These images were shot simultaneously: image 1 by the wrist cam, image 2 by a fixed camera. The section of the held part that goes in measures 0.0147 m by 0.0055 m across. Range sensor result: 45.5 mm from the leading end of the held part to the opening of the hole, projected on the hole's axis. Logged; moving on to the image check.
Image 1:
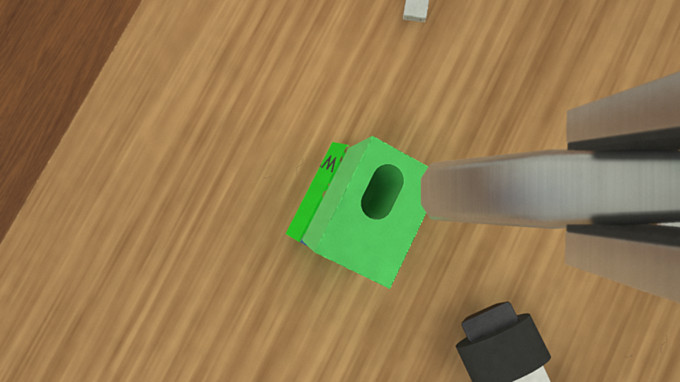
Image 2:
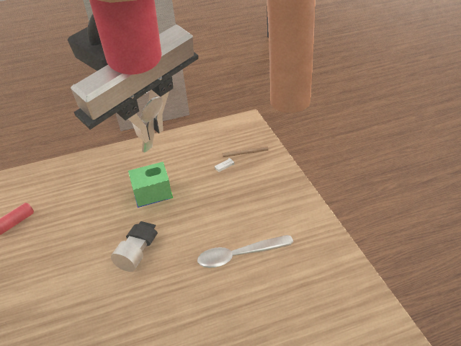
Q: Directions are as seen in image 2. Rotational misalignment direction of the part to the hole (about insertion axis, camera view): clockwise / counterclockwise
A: counterclockwise
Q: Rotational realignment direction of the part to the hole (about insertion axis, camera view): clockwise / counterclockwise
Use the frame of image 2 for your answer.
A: clockwise
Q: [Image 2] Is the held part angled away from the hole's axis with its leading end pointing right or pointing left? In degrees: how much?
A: left, 8°
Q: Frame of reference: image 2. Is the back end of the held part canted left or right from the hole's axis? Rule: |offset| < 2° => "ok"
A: right
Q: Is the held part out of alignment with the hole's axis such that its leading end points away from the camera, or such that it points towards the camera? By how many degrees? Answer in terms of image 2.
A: away, 14°
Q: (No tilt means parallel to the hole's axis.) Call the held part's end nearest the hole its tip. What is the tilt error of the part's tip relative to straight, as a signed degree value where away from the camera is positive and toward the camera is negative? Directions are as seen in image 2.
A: +14°
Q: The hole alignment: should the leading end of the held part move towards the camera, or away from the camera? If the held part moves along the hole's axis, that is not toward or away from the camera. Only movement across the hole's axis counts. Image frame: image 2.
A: towards
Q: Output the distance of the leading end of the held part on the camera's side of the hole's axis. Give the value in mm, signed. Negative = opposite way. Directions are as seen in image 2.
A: -1
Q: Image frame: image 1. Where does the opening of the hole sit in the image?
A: (382, 191)
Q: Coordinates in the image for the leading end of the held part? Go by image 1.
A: (425, 191)
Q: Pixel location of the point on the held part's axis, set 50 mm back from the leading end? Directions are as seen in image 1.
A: (629, 187)
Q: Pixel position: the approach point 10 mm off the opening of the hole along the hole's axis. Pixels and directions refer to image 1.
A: (390, 191)
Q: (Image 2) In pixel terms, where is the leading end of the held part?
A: (147, 149)
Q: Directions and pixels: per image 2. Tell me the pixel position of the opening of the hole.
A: (153, 171)
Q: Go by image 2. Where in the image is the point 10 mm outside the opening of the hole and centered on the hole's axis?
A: (152, 167)
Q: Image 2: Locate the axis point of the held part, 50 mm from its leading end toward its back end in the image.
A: (149, 130)
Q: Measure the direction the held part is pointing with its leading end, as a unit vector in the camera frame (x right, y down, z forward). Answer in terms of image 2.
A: [-0.23, 0.38, 0.90]
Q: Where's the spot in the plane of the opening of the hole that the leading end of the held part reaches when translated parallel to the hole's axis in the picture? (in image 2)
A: (151, 171)
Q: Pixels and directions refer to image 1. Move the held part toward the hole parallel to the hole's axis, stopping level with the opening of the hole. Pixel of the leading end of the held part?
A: (377, 192)
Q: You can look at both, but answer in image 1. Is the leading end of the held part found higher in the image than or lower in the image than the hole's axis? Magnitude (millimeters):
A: 0 mm
